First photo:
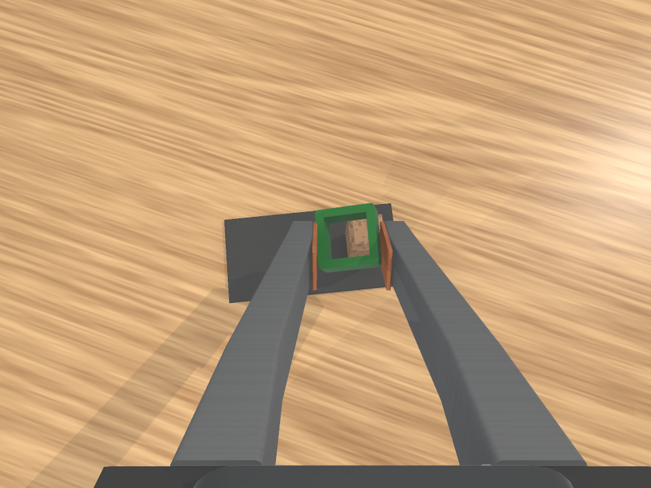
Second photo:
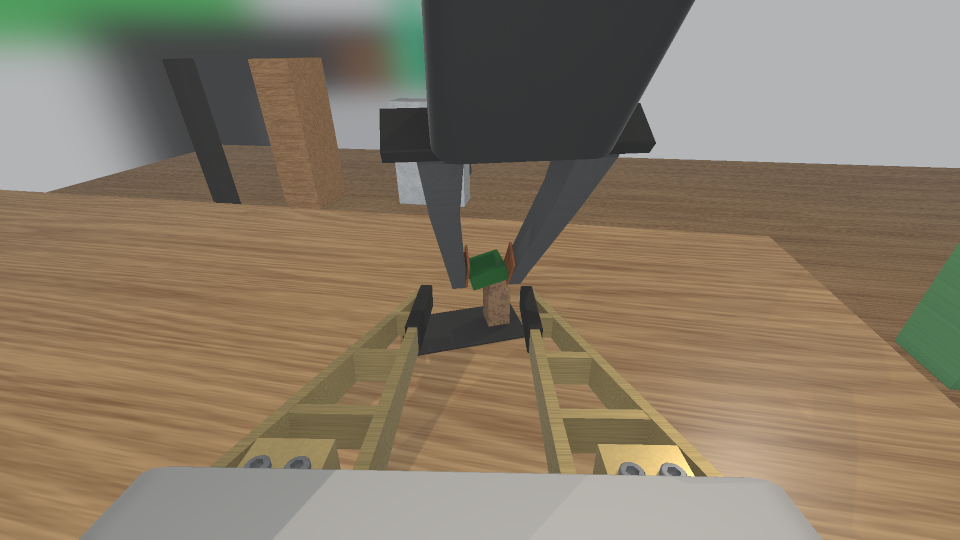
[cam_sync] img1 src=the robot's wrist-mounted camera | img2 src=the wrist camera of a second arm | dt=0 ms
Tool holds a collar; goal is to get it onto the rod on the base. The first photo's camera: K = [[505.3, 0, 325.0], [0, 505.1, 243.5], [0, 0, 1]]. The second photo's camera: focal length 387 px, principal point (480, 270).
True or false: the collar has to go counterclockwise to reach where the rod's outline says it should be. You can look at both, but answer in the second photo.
True.
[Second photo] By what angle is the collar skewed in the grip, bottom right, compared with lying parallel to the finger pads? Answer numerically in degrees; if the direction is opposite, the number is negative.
+14
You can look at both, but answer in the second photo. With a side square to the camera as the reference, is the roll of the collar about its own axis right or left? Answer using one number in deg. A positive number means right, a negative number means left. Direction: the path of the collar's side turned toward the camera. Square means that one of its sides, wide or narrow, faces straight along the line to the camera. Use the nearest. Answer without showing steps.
+5
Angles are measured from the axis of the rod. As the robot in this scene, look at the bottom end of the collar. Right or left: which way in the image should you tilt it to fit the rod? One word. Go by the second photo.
left
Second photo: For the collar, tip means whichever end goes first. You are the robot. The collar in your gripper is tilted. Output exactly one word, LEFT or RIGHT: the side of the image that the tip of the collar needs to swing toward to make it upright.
LEFT
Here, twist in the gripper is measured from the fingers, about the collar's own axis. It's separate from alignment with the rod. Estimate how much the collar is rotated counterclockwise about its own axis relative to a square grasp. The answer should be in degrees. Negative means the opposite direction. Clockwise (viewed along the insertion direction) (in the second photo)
+4
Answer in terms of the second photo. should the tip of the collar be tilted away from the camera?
no
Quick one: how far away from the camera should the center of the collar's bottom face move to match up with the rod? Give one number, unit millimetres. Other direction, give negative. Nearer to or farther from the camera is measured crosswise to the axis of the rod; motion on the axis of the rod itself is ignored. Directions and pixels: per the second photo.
+8
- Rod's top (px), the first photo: (366, 231)
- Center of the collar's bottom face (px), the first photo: (351, 241)
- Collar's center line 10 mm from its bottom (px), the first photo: (346, 236)
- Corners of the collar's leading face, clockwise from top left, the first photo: (321, 216), (377, 209), (382, 266), (324, 273)
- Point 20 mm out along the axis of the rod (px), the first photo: (370, 219)
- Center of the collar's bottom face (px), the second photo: (487, 275)
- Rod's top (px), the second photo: (496, 283)
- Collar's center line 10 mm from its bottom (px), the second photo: (483, 263)
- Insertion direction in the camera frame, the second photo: [0.01, 0.87, 0.49]
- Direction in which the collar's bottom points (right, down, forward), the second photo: [0.24, 0.82, 0.51]
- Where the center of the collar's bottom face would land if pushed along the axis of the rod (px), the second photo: (487, 289)
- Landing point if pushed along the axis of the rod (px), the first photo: (350, 246)
